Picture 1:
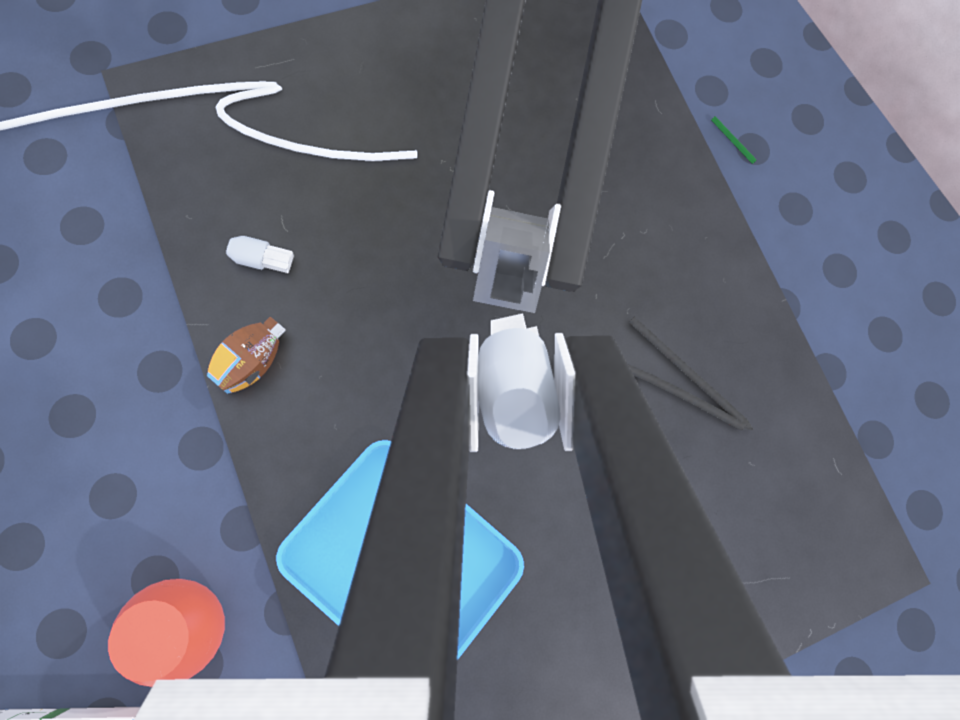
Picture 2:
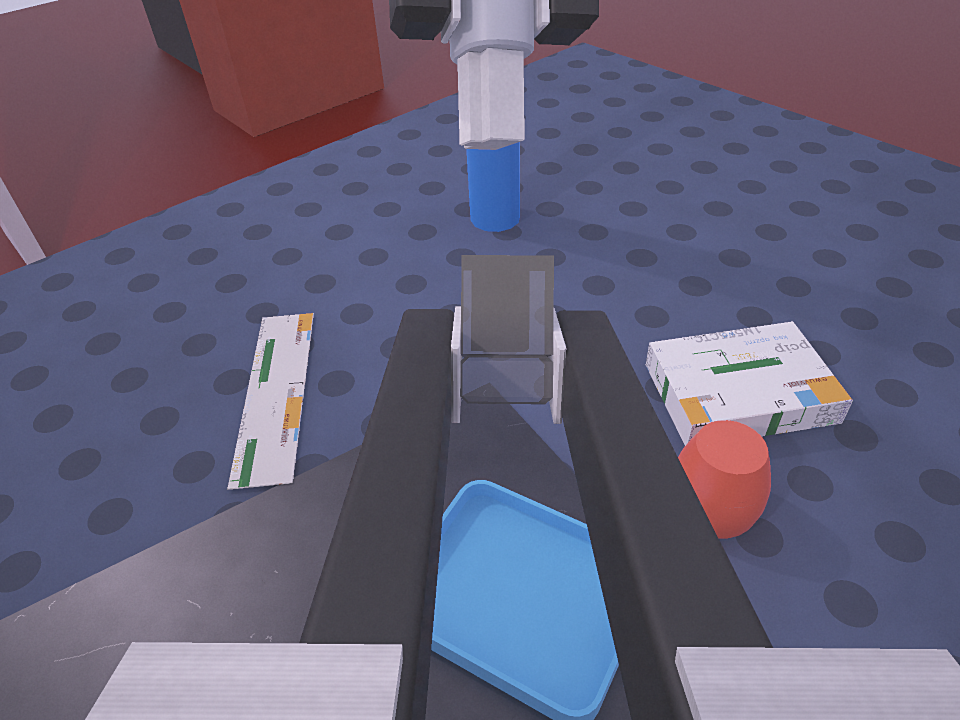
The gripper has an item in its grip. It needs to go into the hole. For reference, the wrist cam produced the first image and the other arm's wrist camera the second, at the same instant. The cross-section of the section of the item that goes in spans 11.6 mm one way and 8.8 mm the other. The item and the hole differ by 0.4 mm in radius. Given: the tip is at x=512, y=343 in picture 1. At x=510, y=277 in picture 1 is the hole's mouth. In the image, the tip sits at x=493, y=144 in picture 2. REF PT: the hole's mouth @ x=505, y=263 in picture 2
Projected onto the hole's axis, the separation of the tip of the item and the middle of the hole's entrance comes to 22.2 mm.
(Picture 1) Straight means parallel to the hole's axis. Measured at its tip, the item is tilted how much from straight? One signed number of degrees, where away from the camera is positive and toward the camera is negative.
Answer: +10.3°
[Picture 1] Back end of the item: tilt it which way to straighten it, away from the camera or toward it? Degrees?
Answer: Away from the camera, 10.3°
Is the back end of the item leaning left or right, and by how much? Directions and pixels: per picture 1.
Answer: Right, 3.2°
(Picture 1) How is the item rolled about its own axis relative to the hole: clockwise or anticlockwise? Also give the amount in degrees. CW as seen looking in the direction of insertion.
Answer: 23.9° anticlockwise
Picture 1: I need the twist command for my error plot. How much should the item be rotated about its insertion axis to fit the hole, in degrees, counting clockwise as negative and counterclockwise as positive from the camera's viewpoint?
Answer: -23.9°
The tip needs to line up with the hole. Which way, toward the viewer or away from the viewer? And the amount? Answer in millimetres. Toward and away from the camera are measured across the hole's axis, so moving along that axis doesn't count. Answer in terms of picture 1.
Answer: 4.8 mm toward
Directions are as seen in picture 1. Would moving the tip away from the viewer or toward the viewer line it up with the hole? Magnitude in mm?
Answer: 4.8 mm toward
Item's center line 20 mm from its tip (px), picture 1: x=516, y=379
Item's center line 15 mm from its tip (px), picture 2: x=491, y=57
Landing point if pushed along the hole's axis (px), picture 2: x=492, y=267
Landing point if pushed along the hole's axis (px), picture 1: x=516, y=296
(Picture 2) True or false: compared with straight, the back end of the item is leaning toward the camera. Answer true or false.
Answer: true
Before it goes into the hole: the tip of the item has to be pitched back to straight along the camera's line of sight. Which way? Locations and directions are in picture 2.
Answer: Toward the lens
